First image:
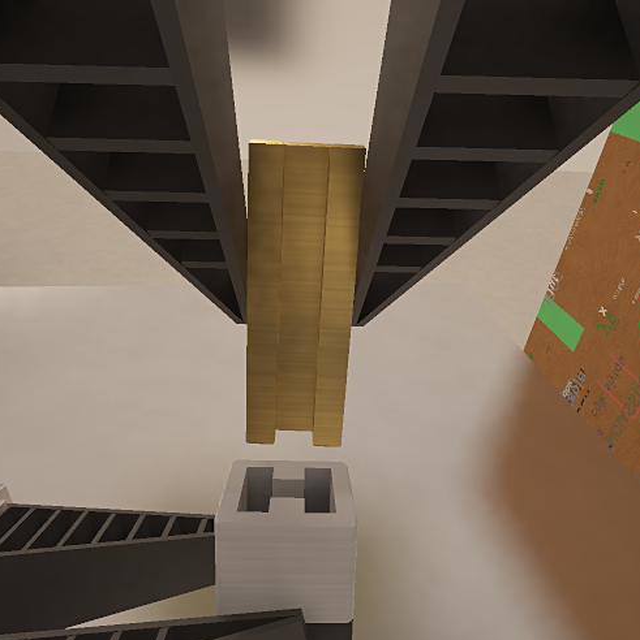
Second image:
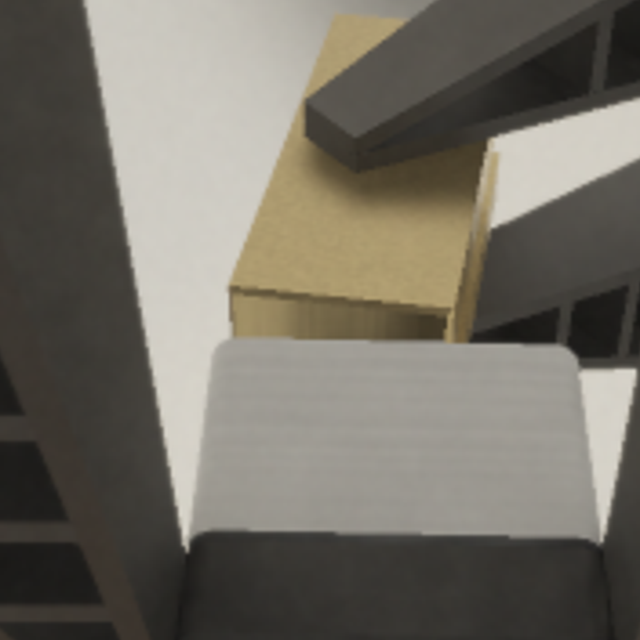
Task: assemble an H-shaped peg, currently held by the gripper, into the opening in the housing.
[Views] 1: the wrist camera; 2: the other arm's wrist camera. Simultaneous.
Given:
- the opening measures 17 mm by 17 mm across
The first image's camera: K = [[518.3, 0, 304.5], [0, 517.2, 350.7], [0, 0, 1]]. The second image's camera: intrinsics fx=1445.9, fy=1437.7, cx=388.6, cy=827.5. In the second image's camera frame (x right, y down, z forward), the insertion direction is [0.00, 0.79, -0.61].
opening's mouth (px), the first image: (287, 488)
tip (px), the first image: (294, 423)
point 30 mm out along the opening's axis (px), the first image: (290, 330)
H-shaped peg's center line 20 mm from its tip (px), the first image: (298, 322)
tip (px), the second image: (339, 398)
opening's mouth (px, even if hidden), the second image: (391, 485)
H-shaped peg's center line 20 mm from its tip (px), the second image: (376, 263)
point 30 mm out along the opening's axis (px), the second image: (391, 255)
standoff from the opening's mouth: 11.4 mm
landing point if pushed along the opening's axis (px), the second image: (335, 495)
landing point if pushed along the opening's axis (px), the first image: (293, 478)
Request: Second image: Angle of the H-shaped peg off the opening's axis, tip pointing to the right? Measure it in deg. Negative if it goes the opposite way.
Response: -8
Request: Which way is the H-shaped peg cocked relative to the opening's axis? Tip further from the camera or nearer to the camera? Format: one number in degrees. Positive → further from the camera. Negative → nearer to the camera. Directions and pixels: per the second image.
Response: -2
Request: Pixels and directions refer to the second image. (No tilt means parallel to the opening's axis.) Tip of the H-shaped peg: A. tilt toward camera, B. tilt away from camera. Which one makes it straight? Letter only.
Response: B
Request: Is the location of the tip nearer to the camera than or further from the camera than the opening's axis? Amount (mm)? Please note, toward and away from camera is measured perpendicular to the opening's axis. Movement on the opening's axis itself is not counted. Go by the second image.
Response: 1.0 mm further
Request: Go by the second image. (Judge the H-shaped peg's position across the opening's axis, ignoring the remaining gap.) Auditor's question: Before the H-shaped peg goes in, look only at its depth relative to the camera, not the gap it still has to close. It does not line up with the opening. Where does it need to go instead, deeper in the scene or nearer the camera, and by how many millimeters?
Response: Nearer the camera, 1.0 mm
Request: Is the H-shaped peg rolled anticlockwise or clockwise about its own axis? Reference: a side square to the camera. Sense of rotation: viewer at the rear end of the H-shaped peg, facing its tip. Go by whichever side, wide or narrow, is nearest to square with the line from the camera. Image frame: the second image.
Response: clockwise
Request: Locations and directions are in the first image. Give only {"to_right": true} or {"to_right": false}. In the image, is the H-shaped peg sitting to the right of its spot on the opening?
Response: {"to_right": true}
